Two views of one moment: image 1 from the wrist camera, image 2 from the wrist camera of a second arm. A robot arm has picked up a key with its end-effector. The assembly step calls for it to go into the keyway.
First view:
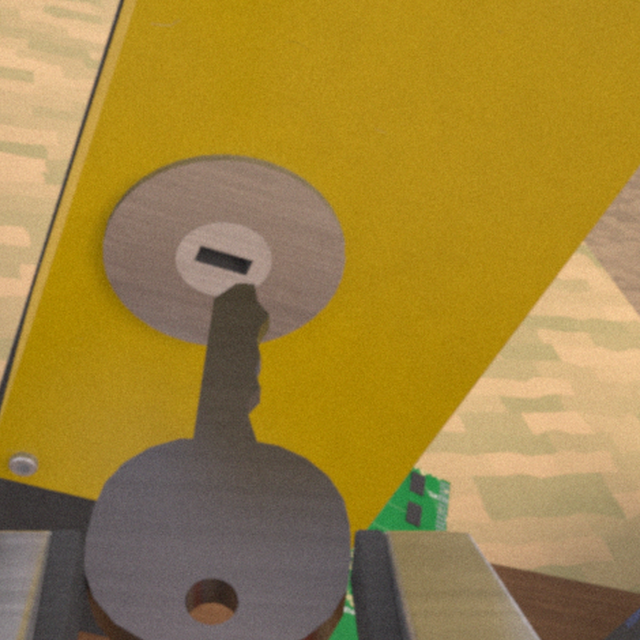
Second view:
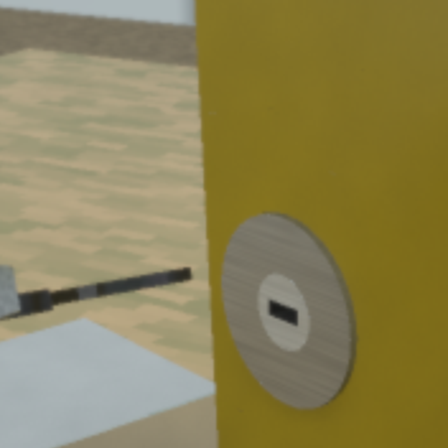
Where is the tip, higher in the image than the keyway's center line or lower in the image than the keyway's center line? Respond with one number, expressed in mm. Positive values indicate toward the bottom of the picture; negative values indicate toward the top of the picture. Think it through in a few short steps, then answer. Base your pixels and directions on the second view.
Tip at (188,273), keyway at (283,312)
Gap along the axis ≈ 17.2 mm
Pushed straight in, it lands at (278,247)
Its miss has a component of 63.8 px toward the top of the picture
Scale that way ≈ 6.45 px/mm
Offset = 63.8 / 6.45 = 9.9 mm
=> -9.9
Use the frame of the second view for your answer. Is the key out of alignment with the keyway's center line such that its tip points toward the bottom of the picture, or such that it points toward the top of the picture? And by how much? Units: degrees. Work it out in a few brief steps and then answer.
Tip at (188,273)
20 mm back along its center line: (66,295)
If it were straight, that would be at (72,307)
The difference has a component of 13.5 px toward the top of the picture
At about 7.16 px/mm, that's 13.5 / 7.16 = 1.9 mm
Its rear end leans asin(1.9 / 20) = 5° that way, so its tip points toward the bottom of the picture
=> Down, 5°
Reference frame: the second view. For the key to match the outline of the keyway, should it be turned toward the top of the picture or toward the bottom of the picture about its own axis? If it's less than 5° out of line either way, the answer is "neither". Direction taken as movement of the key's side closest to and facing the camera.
Down
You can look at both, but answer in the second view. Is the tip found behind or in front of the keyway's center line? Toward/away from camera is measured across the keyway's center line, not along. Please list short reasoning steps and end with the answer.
The second view: tip at (188,273), keyway at (283,312)
The first view: tip at (245,290), keyway at (223,260)
Let g be the gap along the axis, d the offset away from the second view's camera, and s the offset downward in the second view
s ≈ -9.9 mm
In the second view it looks 11.5 mm out along the axis: 0.81 g + 0.59 d + 0.01 s = 11.5
In the first view it looks 2.6 mm across the axis (right is positive): -0.99 d + 0.12 s = 2.6
Solving: g = 17.1 mm, d = -3.8 mm
=> In front
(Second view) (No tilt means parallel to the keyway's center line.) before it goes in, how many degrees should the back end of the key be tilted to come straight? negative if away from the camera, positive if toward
+3°
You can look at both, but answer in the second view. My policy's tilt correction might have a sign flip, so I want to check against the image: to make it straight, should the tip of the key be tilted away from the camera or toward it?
The tip should be tilted away from the camera.
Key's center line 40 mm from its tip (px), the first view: (212,607)
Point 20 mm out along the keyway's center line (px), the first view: (218,373)
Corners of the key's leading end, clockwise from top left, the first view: (237,282), (254,283), (254,298), (236,297)
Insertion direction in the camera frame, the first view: [0.03, -0.61, 0.79]
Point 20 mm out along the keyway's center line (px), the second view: (179,346)
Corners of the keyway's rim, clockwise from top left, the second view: (268,298), (298,310), (298,326), (268,314)
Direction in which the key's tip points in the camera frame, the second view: [0.81, -0.17, 0.56]
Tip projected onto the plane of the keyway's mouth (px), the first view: (247,197)
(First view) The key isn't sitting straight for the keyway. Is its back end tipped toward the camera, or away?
Toward
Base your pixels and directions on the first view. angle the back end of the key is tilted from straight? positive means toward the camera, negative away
+5°
